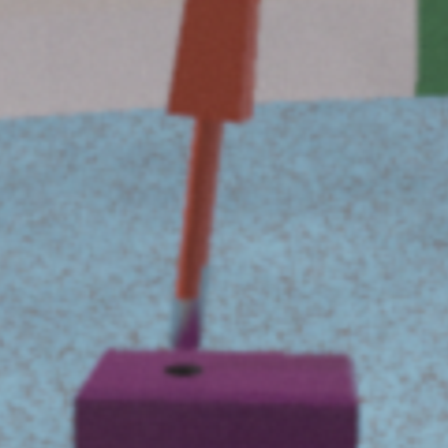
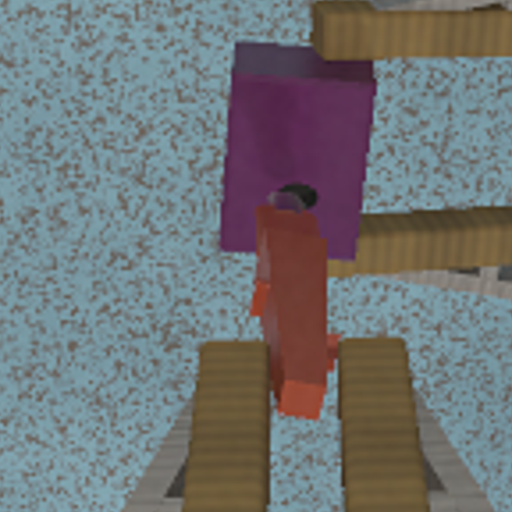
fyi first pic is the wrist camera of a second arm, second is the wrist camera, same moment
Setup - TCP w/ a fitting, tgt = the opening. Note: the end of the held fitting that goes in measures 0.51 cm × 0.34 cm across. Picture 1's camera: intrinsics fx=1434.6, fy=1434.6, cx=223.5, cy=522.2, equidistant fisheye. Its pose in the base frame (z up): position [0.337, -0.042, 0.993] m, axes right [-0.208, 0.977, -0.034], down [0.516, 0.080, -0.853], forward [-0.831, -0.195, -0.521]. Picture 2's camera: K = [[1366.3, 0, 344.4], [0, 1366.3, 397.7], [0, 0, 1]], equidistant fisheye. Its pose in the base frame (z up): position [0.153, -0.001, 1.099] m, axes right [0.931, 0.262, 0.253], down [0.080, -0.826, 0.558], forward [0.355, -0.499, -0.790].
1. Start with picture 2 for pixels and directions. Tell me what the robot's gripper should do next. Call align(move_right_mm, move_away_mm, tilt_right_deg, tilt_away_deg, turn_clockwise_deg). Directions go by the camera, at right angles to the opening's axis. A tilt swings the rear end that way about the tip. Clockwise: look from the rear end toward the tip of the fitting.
align(1.7, 0.2, -1, 6, -7)
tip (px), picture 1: (184, 344)
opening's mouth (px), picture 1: (183, 370)
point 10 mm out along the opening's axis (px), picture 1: (184, 271)
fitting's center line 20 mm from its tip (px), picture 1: (206, 147)
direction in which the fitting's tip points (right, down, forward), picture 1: [-0.11, 0.93, 0.34]
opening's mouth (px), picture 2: (297, 196)
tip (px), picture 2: (285, 202)
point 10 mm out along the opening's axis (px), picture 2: (298, 226)
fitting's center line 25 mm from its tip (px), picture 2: (290, 265)
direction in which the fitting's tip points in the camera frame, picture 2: [-0.07, -0.44, 0.90]
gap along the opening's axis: 2 mm
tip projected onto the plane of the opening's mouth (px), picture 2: (285, 196)
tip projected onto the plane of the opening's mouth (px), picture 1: (184, 366)
